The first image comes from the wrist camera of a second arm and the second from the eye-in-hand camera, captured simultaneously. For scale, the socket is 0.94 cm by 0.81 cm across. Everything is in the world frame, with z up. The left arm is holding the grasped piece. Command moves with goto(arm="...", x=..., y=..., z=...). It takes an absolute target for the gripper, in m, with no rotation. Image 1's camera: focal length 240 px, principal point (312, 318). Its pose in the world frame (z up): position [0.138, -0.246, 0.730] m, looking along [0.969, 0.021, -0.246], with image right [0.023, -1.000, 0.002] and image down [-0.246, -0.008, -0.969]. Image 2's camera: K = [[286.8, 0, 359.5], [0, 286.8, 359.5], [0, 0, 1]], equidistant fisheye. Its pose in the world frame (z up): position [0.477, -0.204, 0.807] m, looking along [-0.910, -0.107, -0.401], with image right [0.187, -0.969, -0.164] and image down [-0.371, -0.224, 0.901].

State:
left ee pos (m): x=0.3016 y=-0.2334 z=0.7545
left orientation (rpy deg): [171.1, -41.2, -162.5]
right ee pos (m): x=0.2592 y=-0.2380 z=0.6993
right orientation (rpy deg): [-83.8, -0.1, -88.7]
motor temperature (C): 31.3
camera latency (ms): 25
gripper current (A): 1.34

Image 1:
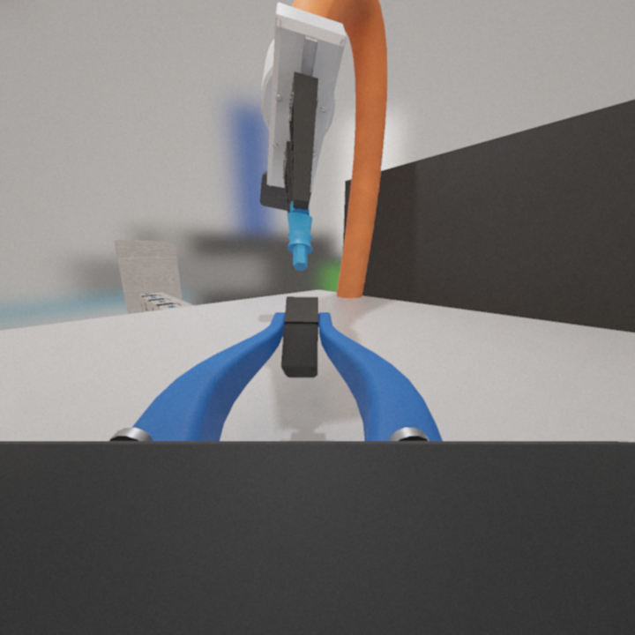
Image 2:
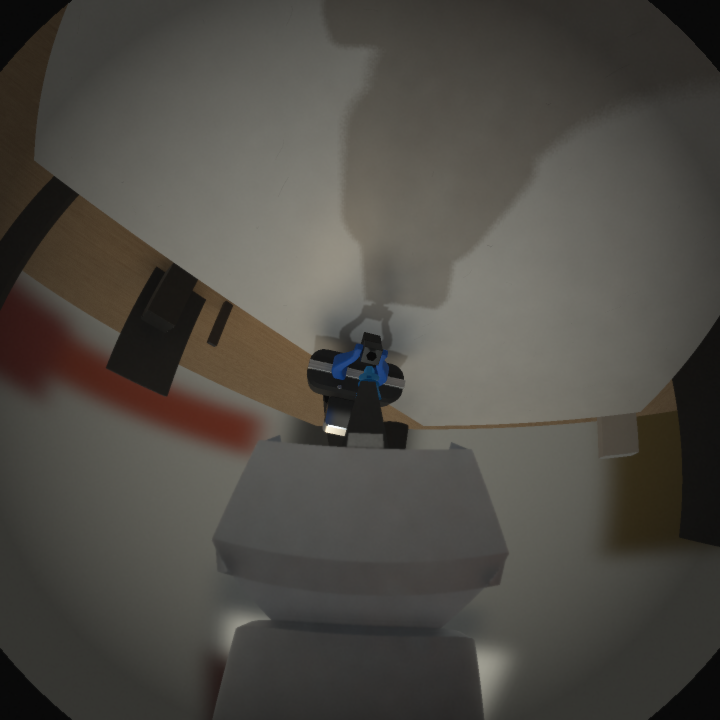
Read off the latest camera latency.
25 ms
